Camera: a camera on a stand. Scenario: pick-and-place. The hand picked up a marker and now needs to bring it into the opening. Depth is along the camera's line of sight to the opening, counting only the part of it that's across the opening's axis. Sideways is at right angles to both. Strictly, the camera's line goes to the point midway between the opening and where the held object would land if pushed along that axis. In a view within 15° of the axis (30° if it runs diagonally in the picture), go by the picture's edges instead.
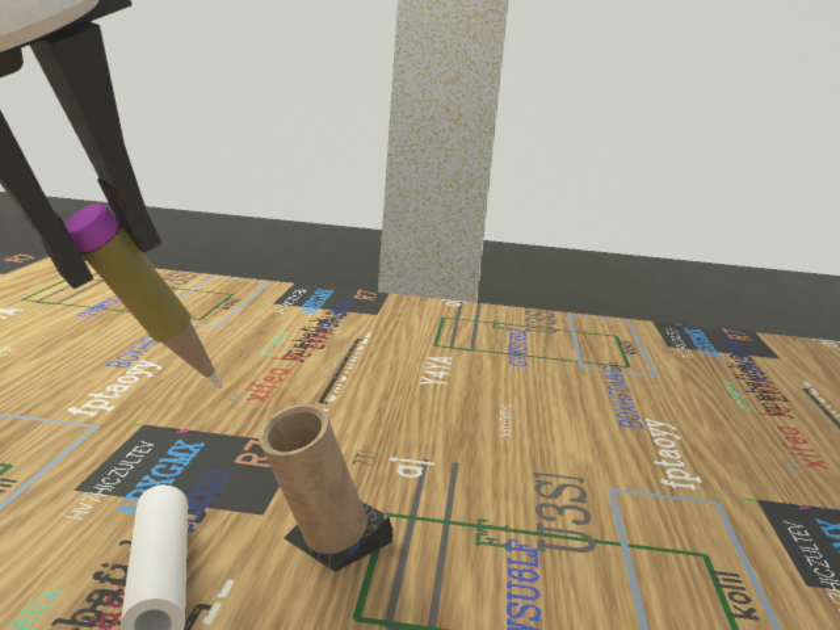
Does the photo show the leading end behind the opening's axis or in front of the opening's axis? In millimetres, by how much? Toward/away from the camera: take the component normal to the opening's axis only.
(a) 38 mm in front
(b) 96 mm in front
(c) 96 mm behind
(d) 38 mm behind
d
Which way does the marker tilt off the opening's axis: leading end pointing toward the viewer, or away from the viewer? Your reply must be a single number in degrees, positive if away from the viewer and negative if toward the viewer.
1.4
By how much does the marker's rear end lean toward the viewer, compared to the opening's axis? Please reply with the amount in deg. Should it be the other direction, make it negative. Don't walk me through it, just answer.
1.4
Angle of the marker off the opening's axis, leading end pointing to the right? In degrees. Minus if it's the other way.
10.7
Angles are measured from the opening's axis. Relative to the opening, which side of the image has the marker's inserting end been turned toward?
Right
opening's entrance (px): (293, 428)
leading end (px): (221, 387)
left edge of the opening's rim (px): (267, 440)
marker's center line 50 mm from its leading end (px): (158, 309)
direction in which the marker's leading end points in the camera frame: [0.37, 0.69, 0.62]
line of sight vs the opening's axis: 50.7°
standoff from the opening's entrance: 9 mm
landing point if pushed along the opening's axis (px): (228, 401)
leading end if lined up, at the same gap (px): (287, 413)
